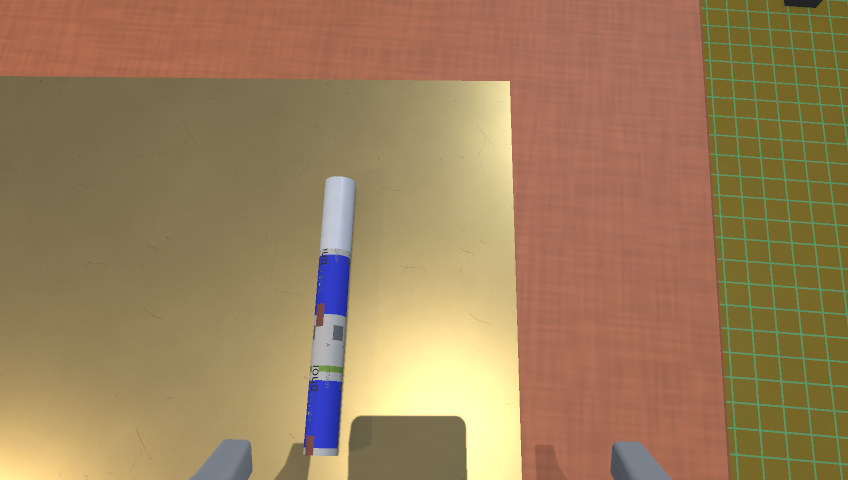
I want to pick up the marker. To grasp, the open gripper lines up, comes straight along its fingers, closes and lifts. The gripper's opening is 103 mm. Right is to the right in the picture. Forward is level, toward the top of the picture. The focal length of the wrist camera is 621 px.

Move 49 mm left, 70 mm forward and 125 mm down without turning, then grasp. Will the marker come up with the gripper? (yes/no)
yes

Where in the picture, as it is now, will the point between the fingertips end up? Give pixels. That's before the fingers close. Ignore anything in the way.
(334, 306)

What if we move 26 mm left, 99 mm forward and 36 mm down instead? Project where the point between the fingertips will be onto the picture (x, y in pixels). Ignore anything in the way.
(362, 187)

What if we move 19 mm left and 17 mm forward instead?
(368, 396)

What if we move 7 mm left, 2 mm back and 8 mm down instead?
(408, 462)

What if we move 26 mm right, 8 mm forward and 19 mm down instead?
(511, 430)
